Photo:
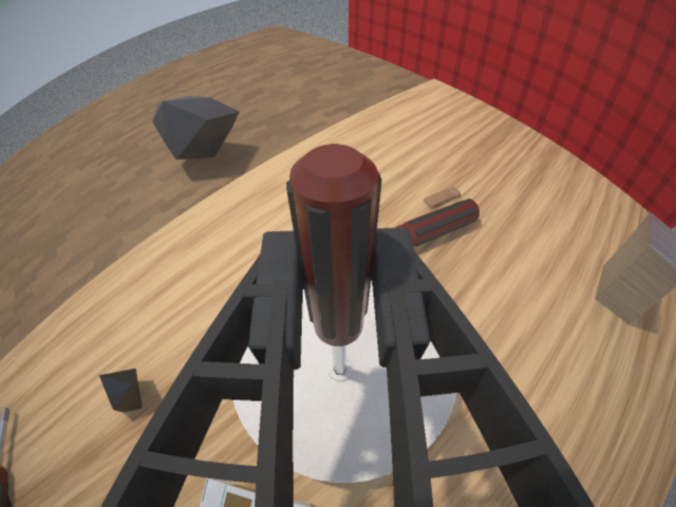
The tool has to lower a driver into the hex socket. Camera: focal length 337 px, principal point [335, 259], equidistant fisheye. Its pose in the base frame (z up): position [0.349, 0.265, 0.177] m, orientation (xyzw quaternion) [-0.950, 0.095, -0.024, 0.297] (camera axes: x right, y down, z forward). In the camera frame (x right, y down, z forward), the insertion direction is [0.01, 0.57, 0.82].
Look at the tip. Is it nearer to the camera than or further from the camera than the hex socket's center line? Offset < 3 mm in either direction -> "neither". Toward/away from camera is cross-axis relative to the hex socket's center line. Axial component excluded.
neither
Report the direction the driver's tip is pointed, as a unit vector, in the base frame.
[0.00, -0.05, -1.00]
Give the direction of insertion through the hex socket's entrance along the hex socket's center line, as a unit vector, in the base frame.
[0.00, 0.00, -1.00]
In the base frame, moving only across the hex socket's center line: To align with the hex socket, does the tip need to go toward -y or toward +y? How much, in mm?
0.0 mm
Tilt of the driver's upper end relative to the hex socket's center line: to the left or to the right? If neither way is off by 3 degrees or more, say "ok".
ok
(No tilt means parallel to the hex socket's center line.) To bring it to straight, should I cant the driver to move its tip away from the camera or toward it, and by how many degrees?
Tip away from the camera, 3°
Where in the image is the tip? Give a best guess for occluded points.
[339, 368]
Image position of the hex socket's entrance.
[339, 368]
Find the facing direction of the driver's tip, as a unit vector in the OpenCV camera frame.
[0.02, 0.61, 0.79]
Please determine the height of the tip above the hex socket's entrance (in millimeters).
0.3
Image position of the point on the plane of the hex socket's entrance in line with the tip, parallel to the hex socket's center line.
[339, 368]
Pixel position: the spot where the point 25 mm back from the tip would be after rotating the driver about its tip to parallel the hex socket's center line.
[339, 351]
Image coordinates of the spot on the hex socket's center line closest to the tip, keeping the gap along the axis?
[339, 368]
